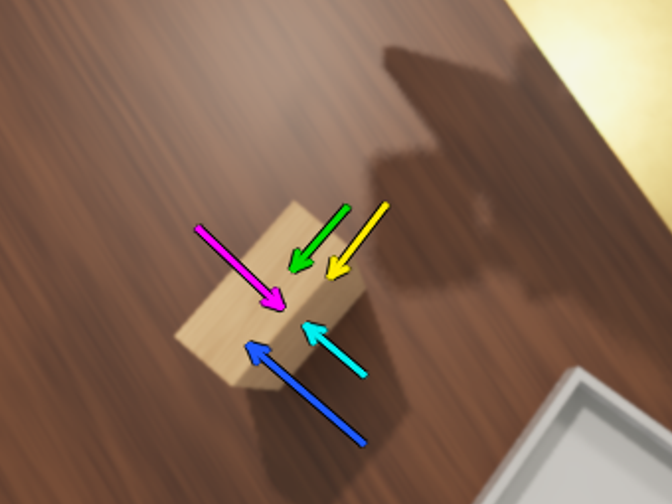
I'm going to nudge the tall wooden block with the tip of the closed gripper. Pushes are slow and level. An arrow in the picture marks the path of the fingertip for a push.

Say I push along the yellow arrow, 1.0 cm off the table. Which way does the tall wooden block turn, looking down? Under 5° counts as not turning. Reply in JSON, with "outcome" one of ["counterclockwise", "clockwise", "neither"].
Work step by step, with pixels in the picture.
The push goes from (385, 205) to (330, 276).
In the picture, it goes mostly down.
The center of mass is at (285, 308). Projected to the push's height, it's at (298, 318).
The push's line passes through the center of mass.
Pushing down, through the center of mass, slides it with almost no turn.
Answer: {"outcome": "neither"}
